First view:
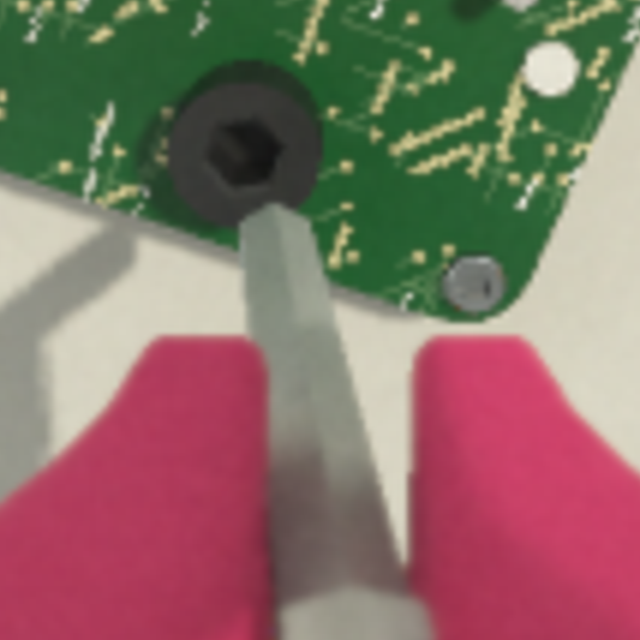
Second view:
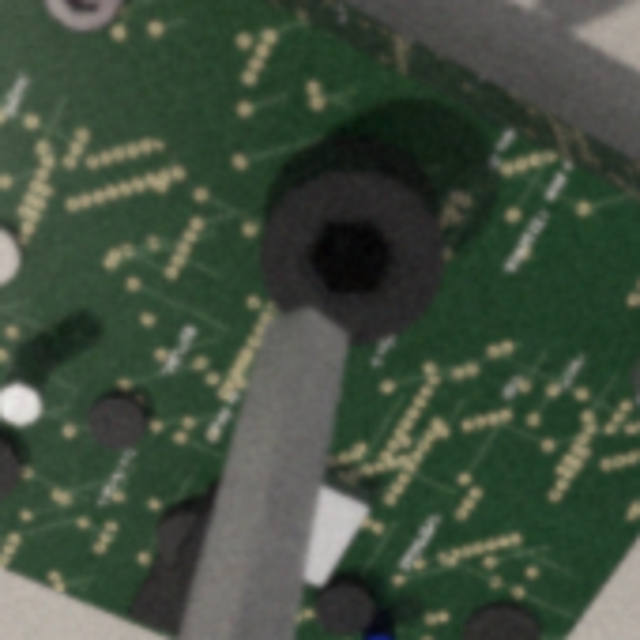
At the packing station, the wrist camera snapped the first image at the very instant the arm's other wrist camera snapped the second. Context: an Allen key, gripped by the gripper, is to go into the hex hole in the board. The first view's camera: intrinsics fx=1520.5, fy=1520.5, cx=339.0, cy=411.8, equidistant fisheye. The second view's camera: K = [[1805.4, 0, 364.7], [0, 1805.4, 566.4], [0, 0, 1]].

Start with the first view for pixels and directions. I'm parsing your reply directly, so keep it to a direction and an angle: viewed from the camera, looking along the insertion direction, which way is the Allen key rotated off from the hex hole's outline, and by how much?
counterclockwise 20°

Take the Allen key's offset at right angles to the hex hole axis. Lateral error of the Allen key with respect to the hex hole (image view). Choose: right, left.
Right

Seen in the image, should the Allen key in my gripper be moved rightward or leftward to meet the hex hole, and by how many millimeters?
Leftward, 3.6 mm

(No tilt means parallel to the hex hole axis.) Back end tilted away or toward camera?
toward

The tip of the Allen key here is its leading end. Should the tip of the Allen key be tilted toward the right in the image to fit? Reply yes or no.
yes

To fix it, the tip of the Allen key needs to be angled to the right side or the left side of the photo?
It needs to be angled to the right side.
